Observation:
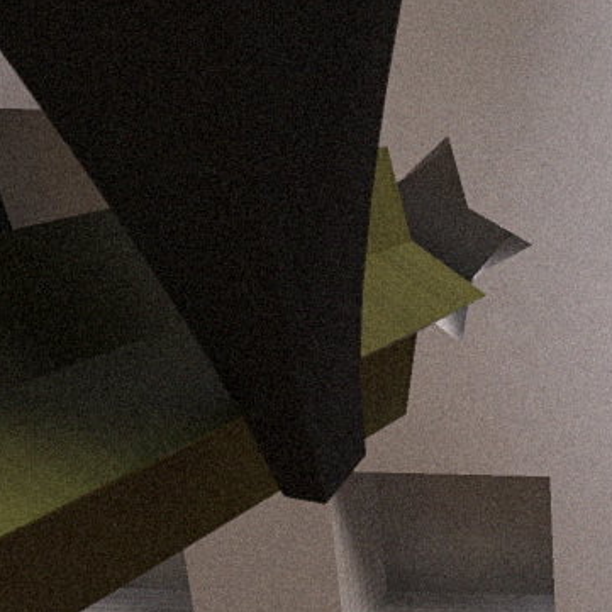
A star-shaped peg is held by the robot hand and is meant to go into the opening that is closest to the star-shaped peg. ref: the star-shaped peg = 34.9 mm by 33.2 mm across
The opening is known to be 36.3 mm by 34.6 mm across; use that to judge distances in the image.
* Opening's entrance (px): [420, 242]
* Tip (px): [358, 280]
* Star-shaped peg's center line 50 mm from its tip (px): [25, 411]
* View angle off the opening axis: 21°
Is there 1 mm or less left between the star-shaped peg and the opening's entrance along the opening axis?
No
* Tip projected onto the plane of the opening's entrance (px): [450, 200]
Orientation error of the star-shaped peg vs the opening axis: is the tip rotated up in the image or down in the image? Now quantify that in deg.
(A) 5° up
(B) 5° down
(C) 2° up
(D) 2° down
D
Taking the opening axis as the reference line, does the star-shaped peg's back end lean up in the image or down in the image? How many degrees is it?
Up, 2°
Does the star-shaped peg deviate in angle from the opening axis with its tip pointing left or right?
Right
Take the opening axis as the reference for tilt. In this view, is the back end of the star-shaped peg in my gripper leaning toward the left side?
Yes
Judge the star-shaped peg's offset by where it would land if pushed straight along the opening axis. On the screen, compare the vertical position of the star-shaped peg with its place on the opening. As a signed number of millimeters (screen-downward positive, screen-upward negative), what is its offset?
-7.2 mm
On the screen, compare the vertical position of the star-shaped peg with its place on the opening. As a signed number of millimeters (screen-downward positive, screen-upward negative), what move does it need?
+7.2 mm
